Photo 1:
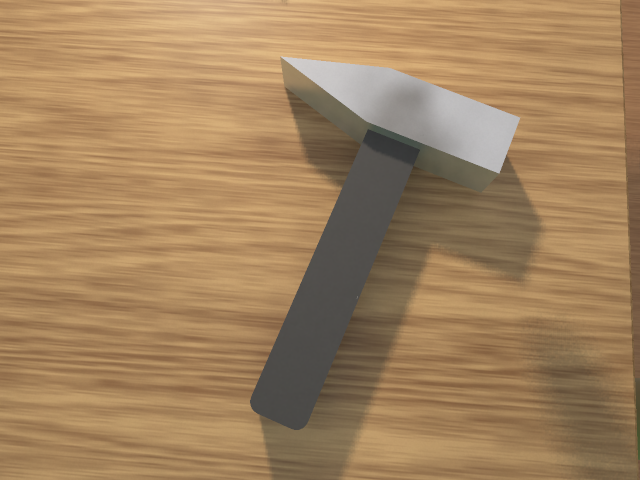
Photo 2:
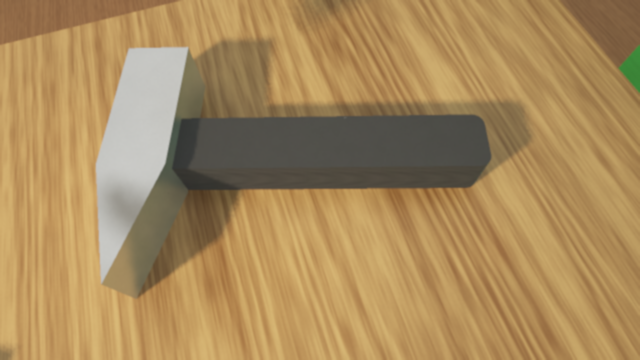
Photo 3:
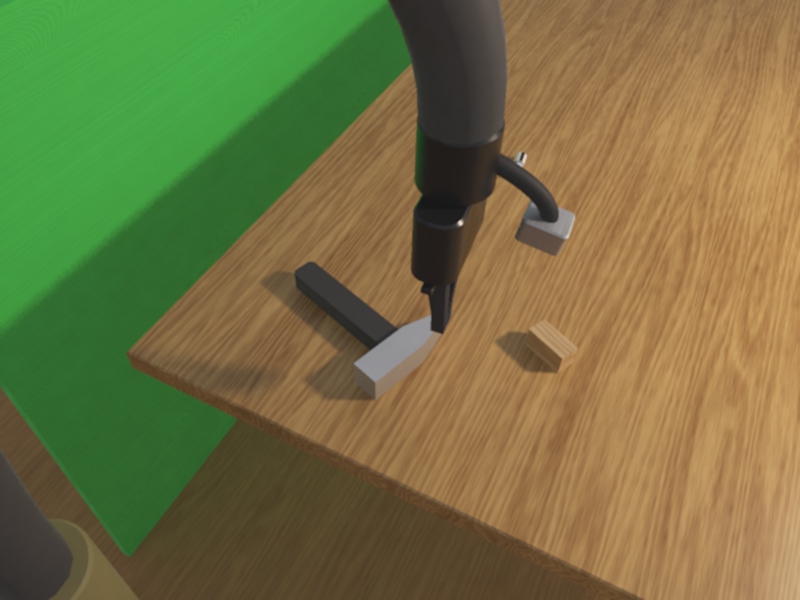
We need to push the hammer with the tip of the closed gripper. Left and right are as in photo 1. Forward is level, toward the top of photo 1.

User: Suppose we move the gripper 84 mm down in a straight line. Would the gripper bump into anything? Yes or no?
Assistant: No
